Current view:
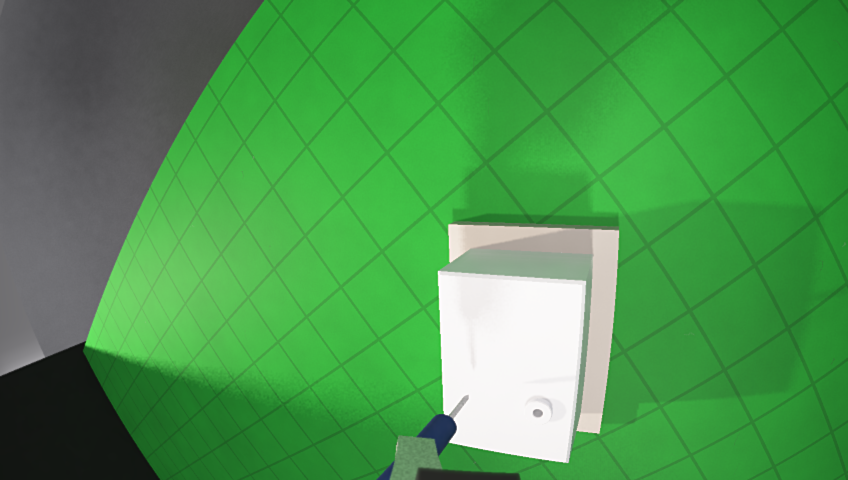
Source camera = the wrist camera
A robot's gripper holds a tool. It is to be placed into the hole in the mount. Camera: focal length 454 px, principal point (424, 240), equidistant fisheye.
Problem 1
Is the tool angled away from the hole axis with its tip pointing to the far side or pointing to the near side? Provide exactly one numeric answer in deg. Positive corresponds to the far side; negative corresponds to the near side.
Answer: +9
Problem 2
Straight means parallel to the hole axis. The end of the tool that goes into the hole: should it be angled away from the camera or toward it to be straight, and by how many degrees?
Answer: Toward the camera, 9°
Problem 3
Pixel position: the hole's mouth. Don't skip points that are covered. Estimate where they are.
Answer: (537, 413)
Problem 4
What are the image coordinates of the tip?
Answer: (468, 394)
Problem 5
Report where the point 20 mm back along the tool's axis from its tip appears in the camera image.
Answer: (452, 415)
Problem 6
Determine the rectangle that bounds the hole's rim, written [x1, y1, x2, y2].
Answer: [532, 409, 543, 418]
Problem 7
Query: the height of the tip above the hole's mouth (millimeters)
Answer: 7 mm
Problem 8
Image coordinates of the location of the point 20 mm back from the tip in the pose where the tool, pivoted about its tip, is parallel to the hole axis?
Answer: (449, 422)
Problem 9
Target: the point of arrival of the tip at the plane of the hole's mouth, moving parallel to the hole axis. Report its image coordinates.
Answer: (473, 386)
